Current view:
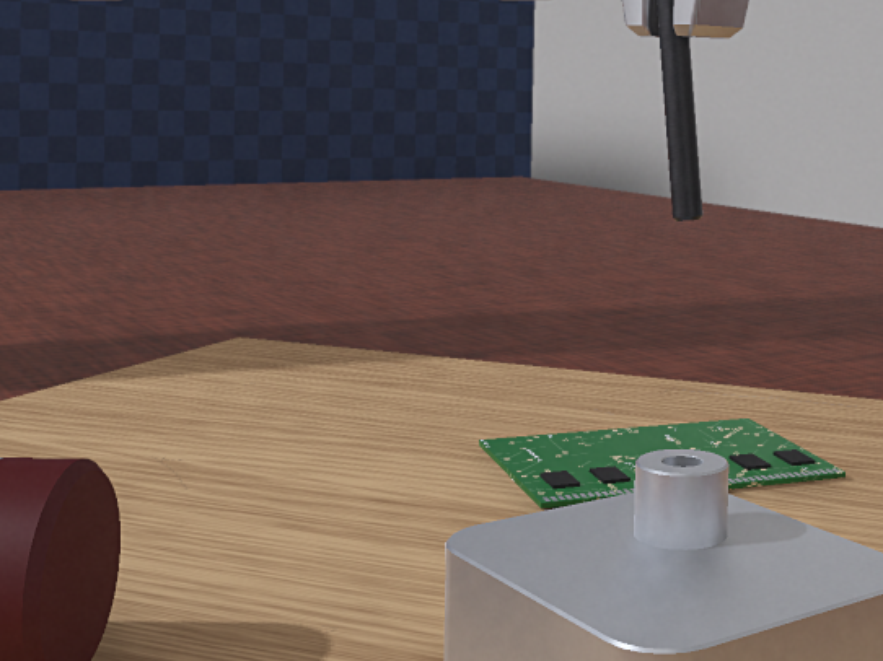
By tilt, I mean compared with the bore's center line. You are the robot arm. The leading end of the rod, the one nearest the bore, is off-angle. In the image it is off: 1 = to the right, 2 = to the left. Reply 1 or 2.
1
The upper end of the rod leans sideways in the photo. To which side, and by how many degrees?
Left, 6°
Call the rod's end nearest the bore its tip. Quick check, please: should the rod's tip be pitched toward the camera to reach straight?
No
